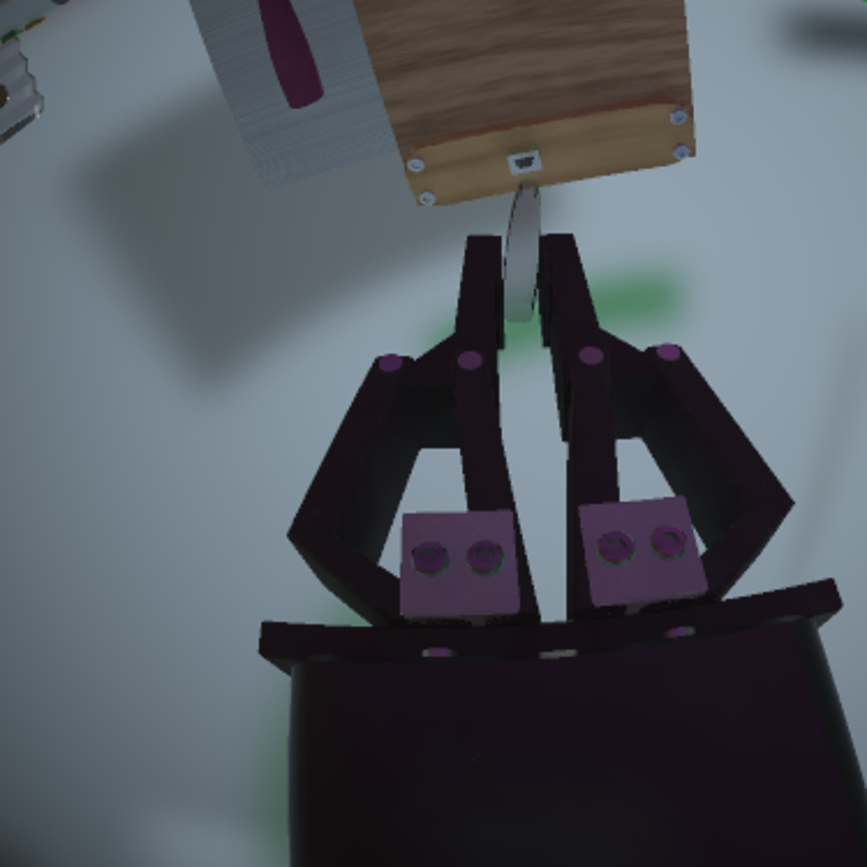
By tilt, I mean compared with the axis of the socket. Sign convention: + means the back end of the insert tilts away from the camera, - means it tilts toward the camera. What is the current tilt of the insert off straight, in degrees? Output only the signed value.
-3
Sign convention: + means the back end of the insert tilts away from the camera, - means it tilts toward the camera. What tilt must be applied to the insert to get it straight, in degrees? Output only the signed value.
+3
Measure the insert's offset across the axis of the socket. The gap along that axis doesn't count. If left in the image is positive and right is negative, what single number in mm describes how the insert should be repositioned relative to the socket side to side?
+1.3 mm
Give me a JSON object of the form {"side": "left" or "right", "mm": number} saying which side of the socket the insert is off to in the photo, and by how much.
{"side": "right", "mm": 1.3}
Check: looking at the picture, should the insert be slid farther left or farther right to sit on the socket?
Farther left
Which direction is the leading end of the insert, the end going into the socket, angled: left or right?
right
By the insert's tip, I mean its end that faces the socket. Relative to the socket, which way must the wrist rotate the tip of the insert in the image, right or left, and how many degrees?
Left, 3 degrees
